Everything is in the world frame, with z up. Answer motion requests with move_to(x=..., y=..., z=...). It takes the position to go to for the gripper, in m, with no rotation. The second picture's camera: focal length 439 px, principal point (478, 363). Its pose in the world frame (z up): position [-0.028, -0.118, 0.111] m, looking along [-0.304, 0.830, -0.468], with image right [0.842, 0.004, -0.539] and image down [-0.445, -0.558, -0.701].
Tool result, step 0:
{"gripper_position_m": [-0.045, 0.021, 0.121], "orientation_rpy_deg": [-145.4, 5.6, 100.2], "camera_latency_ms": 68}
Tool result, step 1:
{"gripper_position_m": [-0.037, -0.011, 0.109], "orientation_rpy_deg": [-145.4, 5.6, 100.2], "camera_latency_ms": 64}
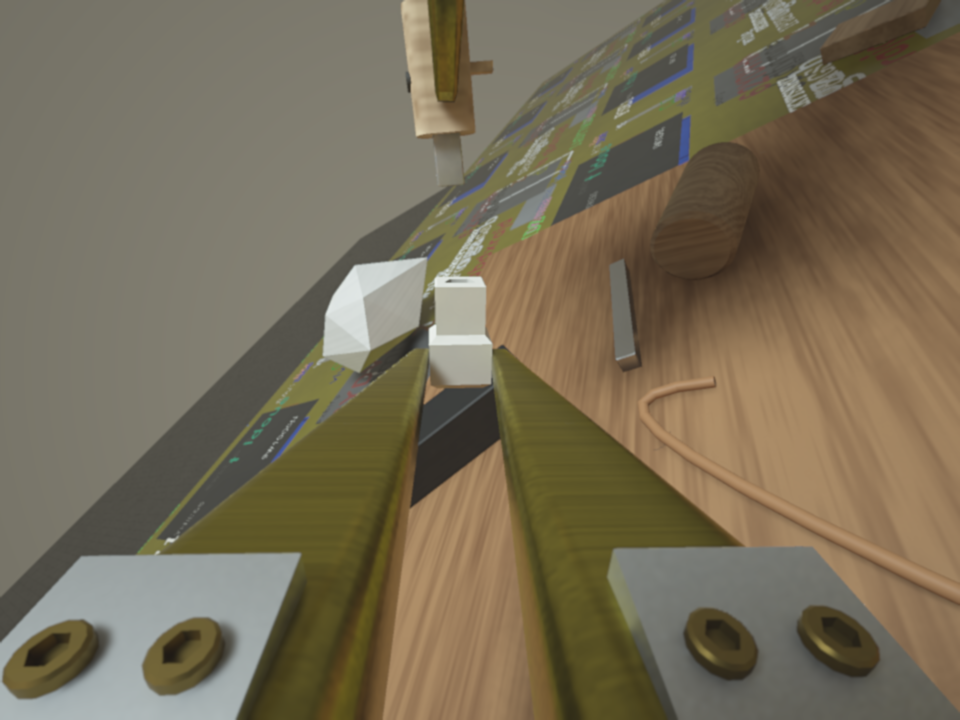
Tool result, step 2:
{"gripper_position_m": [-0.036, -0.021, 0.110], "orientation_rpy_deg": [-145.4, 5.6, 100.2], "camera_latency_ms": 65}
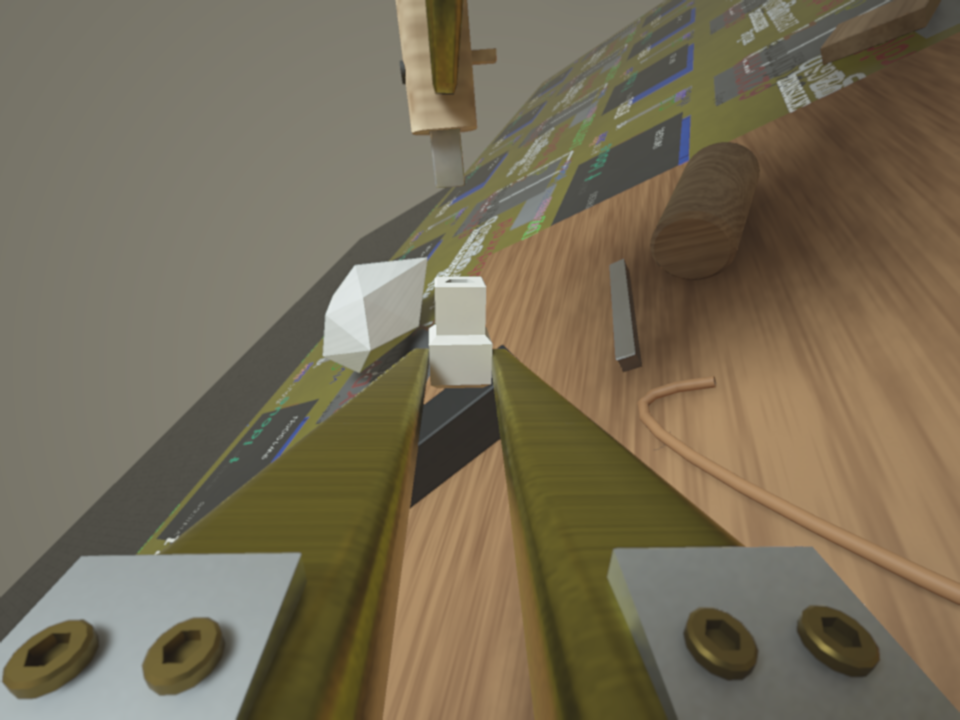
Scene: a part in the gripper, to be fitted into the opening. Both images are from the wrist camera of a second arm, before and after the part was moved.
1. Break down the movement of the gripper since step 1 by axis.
[0.001, -0.010, 0.001]

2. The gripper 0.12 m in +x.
move_to(x=0.084, y=-0.021, z=0.110)

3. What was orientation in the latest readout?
[-145.4, 5.6, 100.2]
